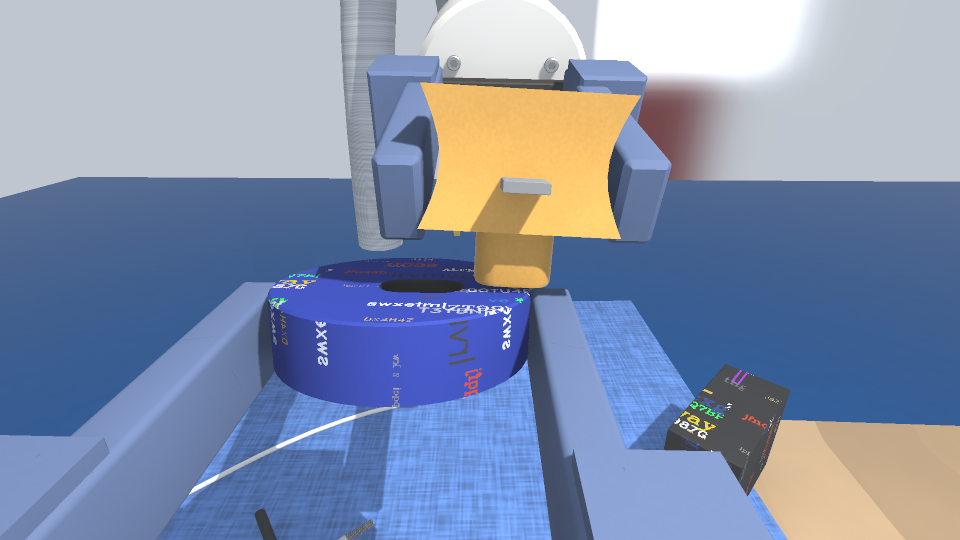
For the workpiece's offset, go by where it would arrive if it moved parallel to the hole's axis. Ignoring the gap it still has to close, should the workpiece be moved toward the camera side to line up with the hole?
No
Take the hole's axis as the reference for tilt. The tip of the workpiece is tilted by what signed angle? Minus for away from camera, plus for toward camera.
-3°
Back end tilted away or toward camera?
toward
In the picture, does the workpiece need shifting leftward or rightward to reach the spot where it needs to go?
It needs shifting leftward.
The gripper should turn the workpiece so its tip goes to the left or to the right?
So the tip goes to the right.
